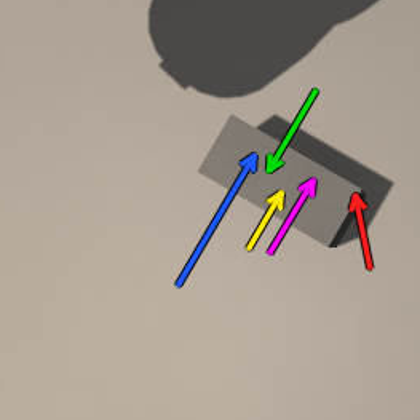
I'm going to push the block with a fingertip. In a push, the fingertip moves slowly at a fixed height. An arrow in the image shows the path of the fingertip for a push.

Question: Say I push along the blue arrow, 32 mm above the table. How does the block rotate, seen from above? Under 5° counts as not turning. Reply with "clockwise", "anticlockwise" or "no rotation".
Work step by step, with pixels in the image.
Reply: The push goes from (178, 284) to (254, 156).
In the image, it goes mostly up.
The center of mass is at (287, 184). Projected to the push's height, it's at (282, 182).
The push's line passes left of the center of mass.
Pushing up, left of the center of mass, turns it clockwise.
Answer: clockwise
